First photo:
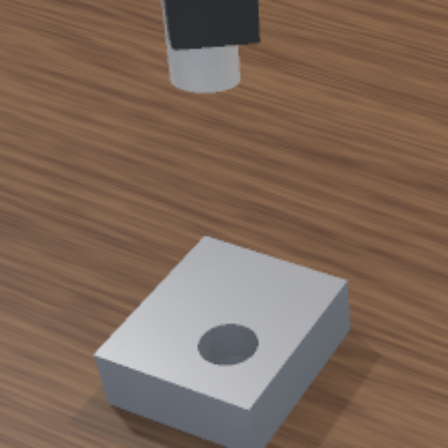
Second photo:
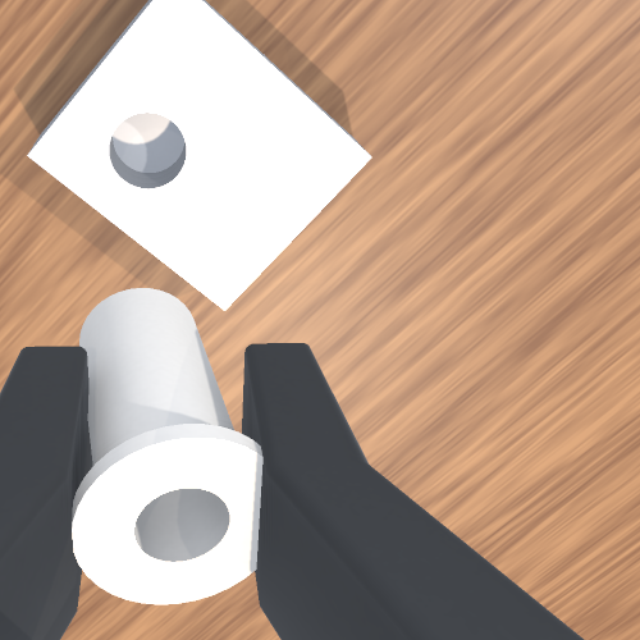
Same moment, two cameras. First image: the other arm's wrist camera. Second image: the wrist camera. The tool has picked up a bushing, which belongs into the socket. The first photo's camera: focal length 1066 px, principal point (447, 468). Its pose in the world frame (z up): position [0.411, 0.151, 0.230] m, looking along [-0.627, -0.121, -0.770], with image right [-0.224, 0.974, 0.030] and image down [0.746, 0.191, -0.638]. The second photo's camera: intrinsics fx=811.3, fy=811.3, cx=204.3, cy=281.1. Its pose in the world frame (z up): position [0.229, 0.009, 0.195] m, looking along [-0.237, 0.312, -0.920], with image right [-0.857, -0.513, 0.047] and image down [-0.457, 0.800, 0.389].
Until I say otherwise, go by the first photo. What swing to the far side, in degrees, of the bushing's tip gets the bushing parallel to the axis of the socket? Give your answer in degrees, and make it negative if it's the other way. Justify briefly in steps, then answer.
Tip at (205, 79)
10 mm back along its center line: (201, 33)
If it were straight, that would be at (198, 36)
The difference has a component of 3.6 px to the far side
At about 2.35 px/mm, that's 3.6 / 2.35 = 1.5 mm
Its back end leans asin(1.5 / 10) = 9° that way, so its tip points to the near side
Answer: +9
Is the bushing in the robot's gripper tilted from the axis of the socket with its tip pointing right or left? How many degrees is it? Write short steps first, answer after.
Tip at (205, 79)
10 mm back along its center line: (201, 33)
If it were straight, that would be at (198, 36)
The difference has a component of 3.2 px right
At about 4.67 px/mm, that's 3.2 / 4.67 = 0.7 mm
Its back end leans asin(0.7 / 10) = 4° that way, so its tip points left
Answer: 4° left
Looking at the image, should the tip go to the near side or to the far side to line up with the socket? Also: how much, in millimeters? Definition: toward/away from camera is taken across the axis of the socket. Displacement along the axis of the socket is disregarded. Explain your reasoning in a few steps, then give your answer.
The first photo: tip at (205, 79), socket at (228, 344)
The second photo: tip at (138, 340), socket at (147, 151)
Let g be the gap along the axis, d the offset away from the first photo's camera, and s the offset to the right in the first photo
s ≈ 5.3 mm
In the first photo it looks 58.9 mm out along the axis: 0.73 g + 0.68 d - 0.01 s = 58.9
In the second photo it looks 0.6 mm across the axis (right is positive): 1.0 d + 0.02 s = 0.6
Solving: g = 80.3 mm, d = 0.5 mm
Answer: 0.5 mm to the near side
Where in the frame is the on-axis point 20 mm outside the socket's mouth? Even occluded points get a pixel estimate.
(218, 289)
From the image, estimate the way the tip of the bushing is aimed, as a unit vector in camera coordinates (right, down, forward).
[-0.06, 0.75, 0.65]
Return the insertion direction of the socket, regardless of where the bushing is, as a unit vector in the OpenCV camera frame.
[-0.03, 0.64, 0.77]
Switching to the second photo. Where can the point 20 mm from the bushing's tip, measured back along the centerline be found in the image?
(161, 434)
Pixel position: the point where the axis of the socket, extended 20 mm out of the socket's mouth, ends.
(146, 176)
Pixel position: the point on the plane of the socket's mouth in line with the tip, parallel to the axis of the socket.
(148, 174)
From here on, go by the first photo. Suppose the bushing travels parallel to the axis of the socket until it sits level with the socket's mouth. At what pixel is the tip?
(246, 340)
